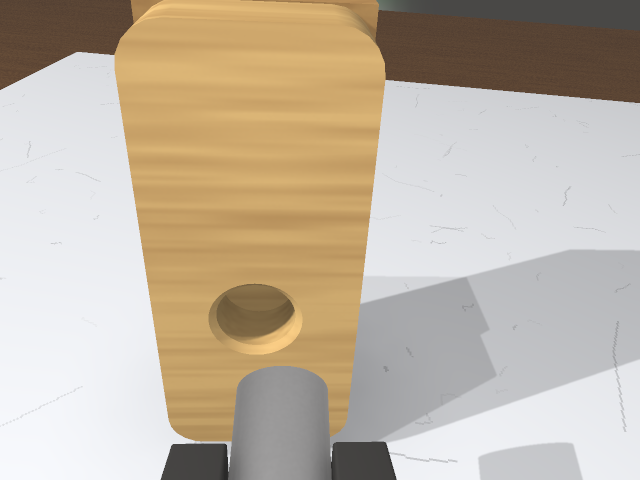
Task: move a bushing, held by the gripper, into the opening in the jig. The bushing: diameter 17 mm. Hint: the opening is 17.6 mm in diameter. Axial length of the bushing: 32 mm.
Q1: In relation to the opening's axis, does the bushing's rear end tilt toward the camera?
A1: No
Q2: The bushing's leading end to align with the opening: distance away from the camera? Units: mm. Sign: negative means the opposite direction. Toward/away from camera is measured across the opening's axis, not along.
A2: 2.0
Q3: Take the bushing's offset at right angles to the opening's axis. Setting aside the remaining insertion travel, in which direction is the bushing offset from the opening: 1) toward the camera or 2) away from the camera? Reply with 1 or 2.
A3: 1
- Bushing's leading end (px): (282,392)
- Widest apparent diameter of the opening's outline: 80 px
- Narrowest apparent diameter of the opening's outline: 60 px
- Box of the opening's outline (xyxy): [215, 289, 295, 349]
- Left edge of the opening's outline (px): (215,319)
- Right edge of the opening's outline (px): (295,322)
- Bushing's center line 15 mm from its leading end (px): (280,471)
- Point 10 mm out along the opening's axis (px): (253,353)
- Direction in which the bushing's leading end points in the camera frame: [-0.03, -0.67, 0.74]
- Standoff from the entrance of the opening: 22.0 mm
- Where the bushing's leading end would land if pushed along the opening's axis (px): (283,314)
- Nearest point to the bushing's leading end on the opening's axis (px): (250,399)
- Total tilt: 8.8°
